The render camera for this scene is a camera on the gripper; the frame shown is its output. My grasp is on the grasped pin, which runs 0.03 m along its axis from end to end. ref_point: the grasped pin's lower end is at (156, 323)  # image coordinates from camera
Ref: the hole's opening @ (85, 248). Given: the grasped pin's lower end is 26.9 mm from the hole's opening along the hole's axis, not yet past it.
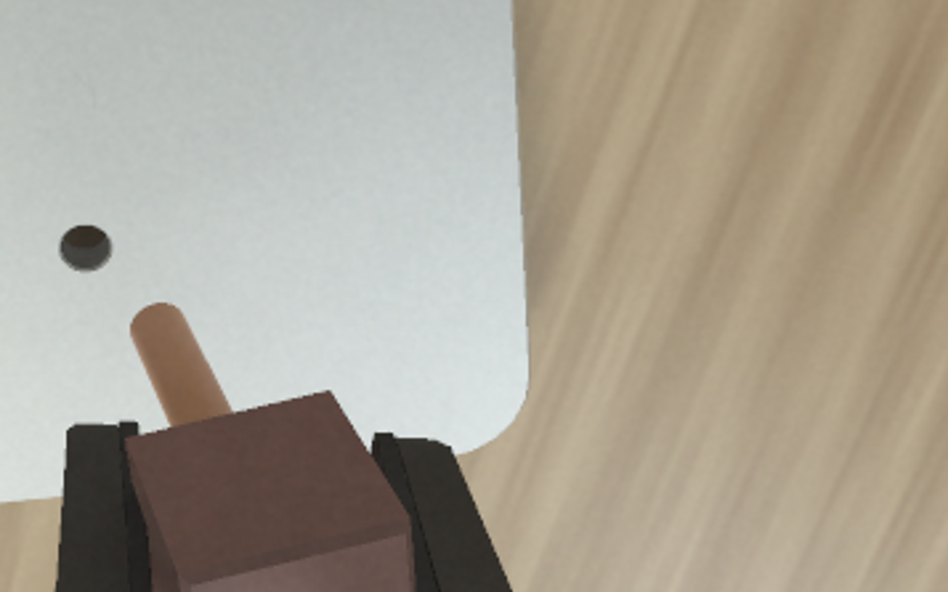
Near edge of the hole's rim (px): (82, 226)
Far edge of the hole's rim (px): (88, 269)
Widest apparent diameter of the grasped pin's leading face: 43 px
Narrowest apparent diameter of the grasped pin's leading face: 36 px
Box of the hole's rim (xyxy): [60, 226, 110, 269]
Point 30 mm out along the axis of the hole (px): (102, 456)
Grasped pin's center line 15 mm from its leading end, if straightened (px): (176, 455)
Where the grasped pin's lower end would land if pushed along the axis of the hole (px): (130, 158)
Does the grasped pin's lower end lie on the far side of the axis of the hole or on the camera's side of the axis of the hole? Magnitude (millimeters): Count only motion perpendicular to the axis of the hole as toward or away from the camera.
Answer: 8.6 mm to the camera's side
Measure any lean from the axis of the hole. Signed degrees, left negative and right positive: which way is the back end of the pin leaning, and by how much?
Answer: +10°
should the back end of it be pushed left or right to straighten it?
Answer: left
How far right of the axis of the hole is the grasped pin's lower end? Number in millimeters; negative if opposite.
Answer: +4.9
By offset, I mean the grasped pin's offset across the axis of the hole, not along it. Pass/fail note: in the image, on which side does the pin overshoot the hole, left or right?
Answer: Right
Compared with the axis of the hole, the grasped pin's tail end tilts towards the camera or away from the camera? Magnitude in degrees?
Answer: 2° away
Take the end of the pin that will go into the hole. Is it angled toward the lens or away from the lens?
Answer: Toward the lens
